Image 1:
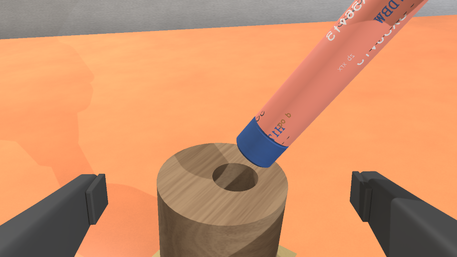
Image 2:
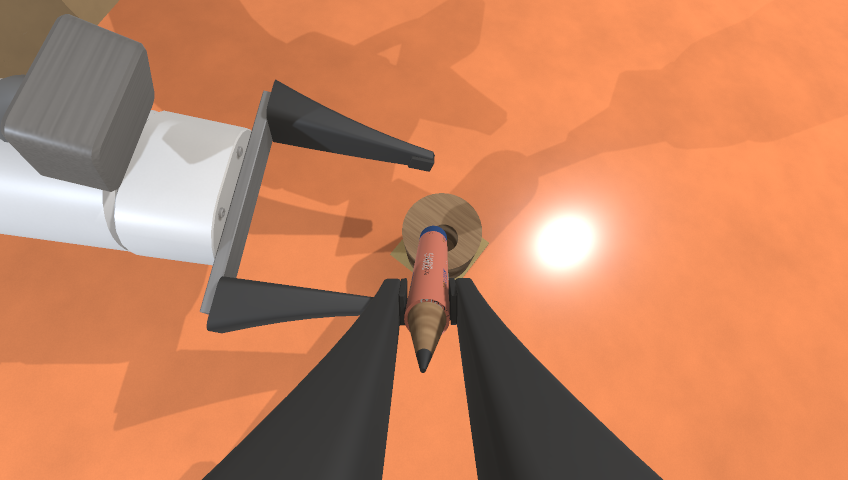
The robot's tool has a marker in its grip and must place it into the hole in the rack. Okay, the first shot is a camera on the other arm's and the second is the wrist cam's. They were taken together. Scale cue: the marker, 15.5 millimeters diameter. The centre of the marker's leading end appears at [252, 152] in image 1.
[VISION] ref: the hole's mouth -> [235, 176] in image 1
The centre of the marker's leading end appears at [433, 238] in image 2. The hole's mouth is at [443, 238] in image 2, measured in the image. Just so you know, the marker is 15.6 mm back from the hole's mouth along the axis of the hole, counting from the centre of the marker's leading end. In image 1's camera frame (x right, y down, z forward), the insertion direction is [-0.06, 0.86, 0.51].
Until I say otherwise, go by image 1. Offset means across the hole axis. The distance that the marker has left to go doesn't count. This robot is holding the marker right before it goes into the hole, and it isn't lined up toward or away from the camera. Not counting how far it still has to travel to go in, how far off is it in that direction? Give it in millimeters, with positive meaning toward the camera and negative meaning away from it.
+6 mm

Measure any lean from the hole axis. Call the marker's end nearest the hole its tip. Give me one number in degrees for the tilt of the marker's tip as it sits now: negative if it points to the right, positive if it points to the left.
+33°

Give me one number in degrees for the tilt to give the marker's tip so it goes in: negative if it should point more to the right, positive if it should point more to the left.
-33°

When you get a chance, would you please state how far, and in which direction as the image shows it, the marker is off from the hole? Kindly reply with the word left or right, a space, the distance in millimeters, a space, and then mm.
right 5 mm

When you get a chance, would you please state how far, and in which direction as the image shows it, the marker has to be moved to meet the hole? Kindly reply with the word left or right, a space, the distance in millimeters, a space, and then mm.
left 5 mm

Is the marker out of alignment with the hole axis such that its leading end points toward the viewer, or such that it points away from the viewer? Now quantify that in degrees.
Toward, 4 degrees
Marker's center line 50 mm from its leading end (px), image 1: [354, 40]
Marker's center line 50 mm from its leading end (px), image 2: [430, 272]
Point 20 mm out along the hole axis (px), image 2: [445, 228]
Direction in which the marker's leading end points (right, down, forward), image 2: [0.04, -0.30, 0.95]
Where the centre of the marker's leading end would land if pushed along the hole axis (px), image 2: [433, 244]
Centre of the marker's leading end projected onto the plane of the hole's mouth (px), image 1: [248, 187]

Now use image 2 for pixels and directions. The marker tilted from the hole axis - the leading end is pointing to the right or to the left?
Right
